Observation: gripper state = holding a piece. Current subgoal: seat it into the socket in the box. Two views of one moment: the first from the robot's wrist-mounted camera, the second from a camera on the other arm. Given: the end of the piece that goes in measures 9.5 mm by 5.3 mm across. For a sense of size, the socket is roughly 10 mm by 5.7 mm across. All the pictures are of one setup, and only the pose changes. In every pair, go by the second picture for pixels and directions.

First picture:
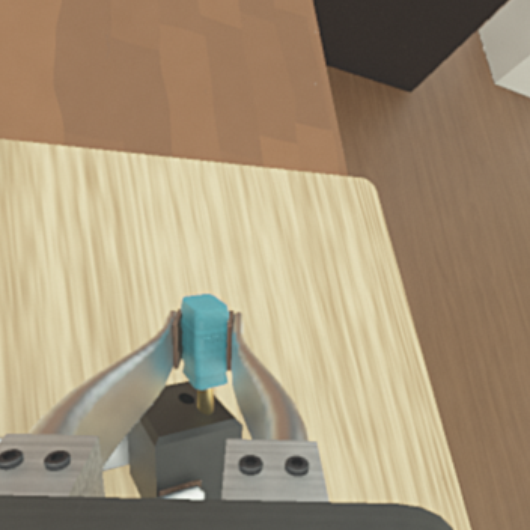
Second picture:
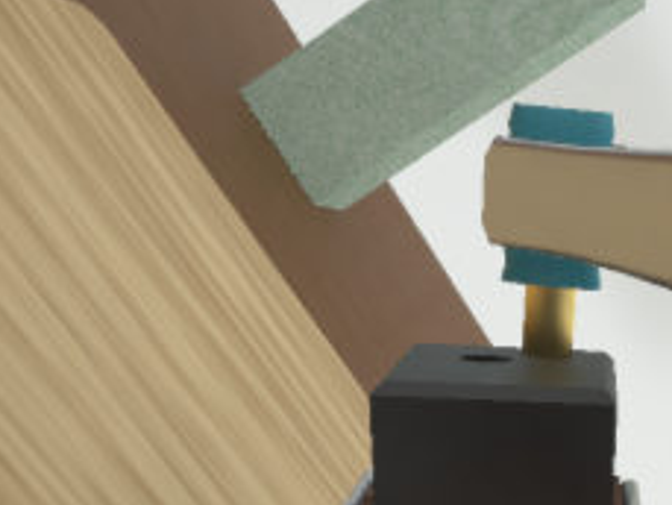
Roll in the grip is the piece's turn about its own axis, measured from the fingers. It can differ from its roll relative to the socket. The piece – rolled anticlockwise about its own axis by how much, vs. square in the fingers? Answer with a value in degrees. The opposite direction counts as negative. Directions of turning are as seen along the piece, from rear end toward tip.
28
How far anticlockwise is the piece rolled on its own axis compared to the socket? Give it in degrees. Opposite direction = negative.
0
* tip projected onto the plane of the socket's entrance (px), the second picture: (546, 357)

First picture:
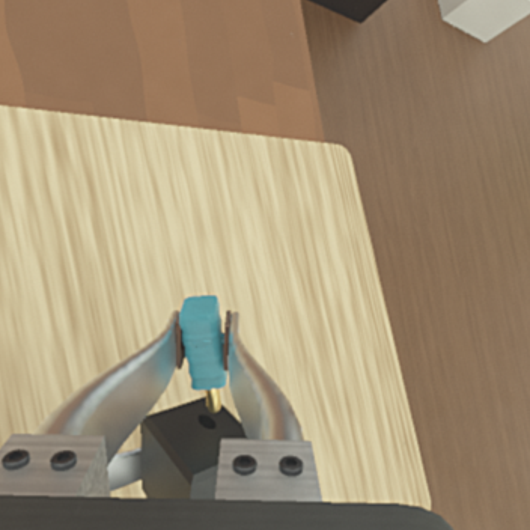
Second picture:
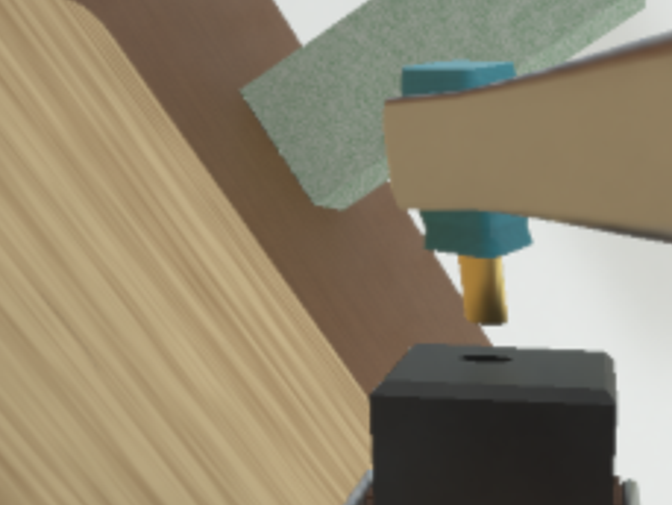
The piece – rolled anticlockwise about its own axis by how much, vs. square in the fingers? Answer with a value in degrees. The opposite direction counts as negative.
0
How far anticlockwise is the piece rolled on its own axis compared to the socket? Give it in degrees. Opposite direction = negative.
-36
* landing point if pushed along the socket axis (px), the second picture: (487, 354)

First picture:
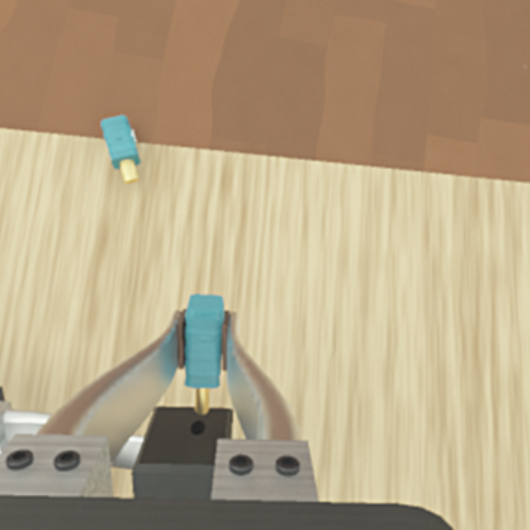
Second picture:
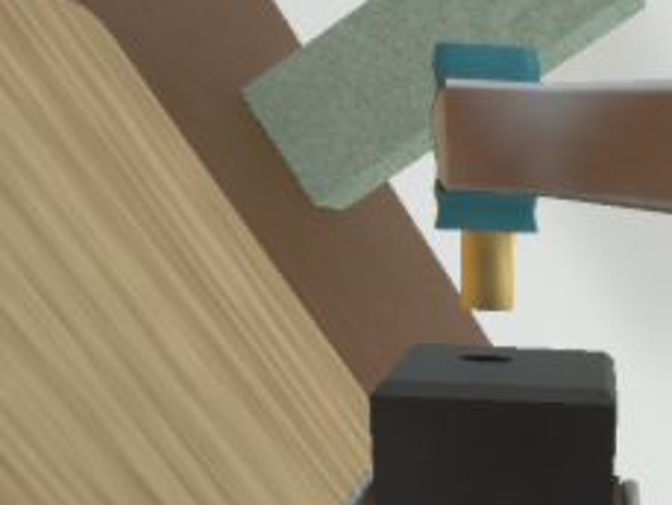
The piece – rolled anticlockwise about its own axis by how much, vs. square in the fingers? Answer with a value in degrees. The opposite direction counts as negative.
3
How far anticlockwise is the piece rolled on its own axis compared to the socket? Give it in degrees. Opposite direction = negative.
3
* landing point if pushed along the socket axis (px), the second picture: (487, 356)
